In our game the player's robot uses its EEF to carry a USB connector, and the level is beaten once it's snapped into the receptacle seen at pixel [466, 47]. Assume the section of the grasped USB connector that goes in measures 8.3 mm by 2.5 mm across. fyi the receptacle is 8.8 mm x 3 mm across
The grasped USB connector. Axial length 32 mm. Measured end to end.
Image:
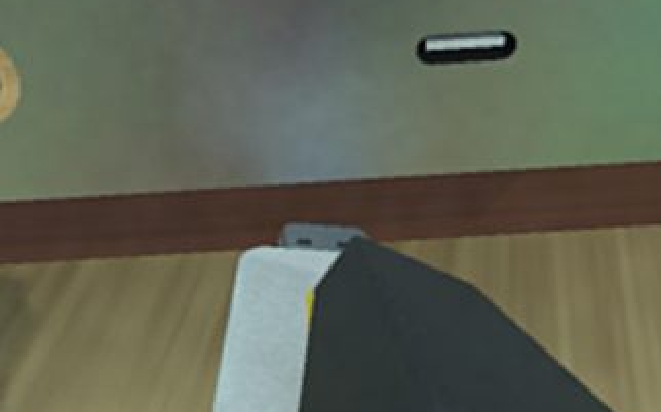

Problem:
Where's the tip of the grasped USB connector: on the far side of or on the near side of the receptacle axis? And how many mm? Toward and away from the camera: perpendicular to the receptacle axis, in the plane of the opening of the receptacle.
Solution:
17 mm to the far side
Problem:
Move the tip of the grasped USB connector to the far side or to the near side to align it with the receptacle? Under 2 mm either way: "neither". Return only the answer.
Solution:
near side
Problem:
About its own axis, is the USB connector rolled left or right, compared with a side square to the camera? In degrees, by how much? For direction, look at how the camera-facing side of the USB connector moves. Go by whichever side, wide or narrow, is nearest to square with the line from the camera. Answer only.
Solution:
1.9° right
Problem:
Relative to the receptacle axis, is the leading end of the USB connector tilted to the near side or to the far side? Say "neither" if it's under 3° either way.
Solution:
far side
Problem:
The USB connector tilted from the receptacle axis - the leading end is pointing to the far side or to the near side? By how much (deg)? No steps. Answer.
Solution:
7.7° to the far side
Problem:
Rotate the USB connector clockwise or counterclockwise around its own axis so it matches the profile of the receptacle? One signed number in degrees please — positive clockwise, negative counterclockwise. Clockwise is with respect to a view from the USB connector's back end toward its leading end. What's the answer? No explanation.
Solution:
-6.9
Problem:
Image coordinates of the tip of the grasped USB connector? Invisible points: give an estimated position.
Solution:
[324, 235]
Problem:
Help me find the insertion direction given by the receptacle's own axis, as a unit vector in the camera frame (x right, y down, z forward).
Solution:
[-0.01, -0.51, 0.86]
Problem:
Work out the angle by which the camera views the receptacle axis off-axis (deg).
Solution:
29.8
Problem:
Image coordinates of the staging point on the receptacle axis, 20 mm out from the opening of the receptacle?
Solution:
[512, 185]
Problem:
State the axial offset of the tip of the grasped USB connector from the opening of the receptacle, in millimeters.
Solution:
1
